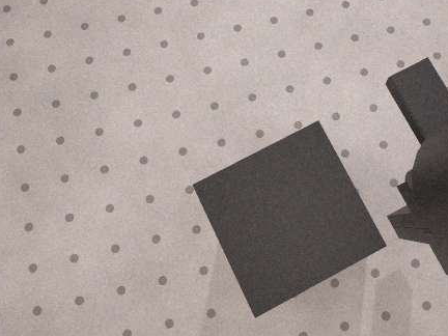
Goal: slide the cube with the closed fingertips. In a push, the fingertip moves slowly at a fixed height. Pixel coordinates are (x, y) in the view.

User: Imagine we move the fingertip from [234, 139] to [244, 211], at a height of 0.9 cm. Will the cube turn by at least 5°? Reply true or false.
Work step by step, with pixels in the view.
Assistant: In the view, it goes mostly down.
The center of mass is at [293, 216].
The push's line passes left of the center of mass.
Pushing down, left of the center of mass, turns it counterclockwise.
Answer: true
